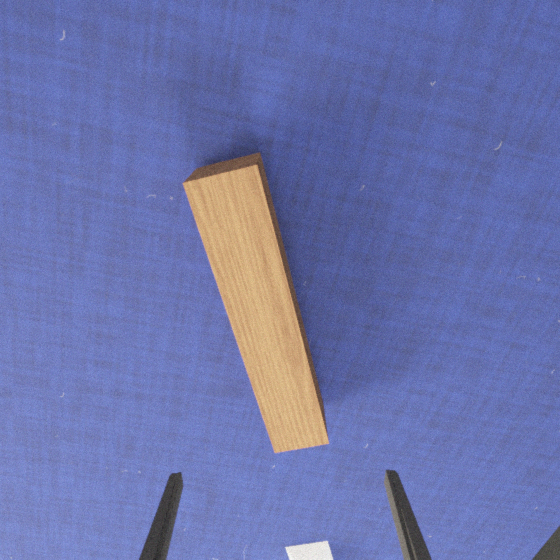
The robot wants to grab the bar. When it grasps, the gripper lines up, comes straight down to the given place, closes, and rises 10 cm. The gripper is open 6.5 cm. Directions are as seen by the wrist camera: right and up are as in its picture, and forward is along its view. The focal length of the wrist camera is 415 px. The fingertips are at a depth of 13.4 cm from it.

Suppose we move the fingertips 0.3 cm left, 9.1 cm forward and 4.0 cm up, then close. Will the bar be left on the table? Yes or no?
No
